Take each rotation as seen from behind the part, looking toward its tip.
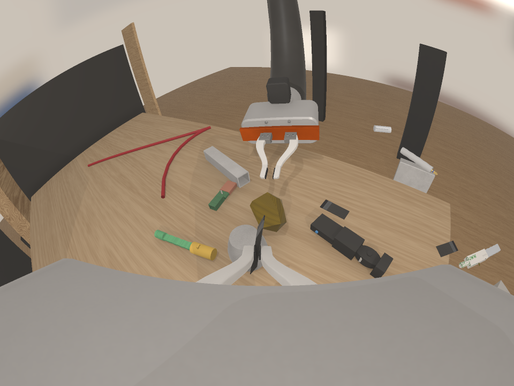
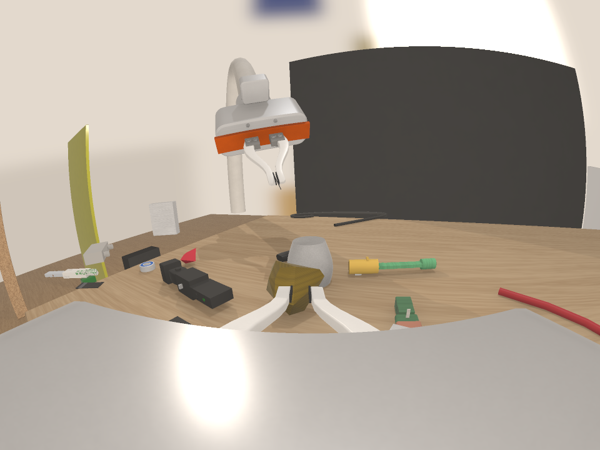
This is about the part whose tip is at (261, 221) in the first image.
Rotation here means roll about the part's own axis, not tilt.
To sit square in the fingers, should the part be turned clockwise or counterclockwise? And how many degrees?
Counterclockwise, 15 degrees
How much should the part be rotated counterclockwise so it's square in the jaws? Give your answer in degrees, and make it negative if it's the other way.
15
